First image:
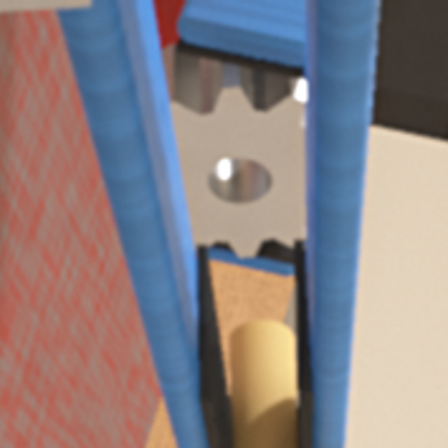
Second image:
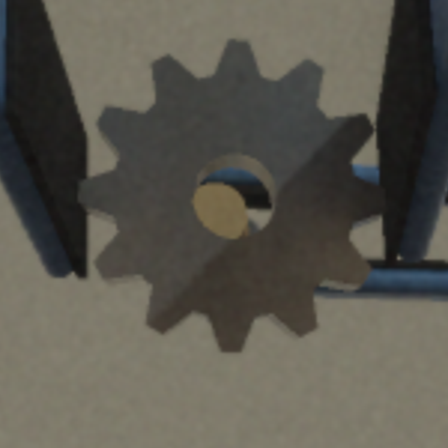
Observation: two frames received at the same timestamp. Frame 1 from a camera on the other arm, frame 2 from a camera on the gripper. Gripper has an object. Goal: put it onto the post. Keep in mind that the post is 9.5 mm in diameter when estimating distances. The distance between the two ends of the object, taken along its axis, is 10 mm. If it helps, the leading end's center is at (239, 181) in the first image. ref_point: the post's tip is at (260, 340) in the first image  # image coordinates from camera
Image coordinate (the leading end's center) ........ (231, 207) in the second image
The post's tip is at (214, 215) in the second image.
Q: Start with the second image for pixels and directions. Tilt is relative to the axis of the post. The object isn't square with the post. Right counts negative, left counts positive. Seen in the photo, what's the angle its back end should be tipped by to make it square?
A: 3°
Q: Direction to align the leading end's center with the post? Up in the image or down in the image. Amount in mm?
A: 2.2 mm up
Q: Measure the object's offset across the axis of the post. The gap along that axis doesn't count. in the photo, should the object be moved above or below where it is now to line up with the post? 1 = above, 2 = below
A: 1
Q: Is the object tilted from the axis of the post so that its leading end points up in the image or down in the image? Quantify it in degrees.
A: 0 degrees
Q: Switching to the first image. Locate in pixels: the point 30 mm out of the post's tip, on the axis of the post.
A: (254, 180)
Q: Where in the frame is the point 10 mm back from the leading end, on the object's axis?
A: (238, 128)
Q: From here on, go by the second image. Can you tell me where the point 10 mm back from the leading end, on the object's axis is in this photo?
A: (234, 196)
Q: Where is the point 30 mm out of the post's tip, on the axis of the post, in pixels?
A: (204, 186)
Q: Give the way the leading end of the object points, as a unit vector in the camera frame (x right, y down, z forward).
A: [-0.03, -0.02, 1.00]
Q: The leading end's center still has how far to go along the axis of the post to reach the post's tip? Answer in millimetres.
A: 26.7 mm
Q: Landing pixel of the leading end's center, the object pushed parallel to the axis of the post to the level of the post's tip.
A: (236, 230)
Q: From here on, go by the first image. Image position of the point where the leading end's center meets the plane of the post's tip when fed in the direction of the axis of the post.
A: (245, 326)
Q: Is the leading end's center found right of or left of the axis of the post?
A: Left
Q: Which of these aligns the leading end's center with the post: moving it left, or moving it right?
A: Right
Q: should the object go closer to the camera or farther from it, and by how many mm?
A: farther from the camera, 3.2 mm
